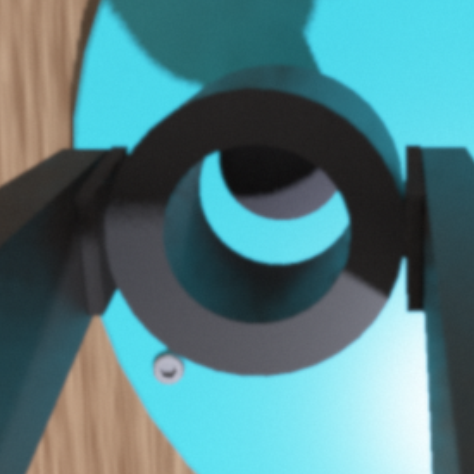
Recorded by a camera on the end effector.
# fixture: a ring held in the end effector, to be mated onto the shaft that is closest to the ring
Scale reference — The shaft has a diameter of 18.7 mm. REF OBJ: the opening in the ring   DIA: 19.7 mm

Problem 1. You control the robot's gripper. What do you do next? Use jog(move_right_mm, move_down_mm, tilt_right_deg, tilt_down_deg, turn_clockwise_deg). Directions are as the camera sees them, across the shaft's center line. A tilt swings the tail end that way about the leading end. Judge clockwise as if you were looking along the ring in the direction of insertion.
jog(-0.3, -0.4, 4, -2, 0)
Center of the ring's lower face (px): (278, 188)
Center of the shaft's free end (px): (283, 158)
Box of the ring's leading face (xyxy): [152, 64, 403, 308]
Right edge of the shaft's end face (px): (347, 157)
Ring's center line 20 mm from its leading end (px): (257, 234)
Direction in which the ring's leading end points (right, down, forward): [-0.04, -0.14, 0.99]
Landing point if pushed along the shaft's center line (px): (284, 160)
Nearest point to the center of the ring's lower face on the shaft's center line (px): (276, 185)
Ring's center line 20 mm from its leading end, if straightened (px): (270, 225)
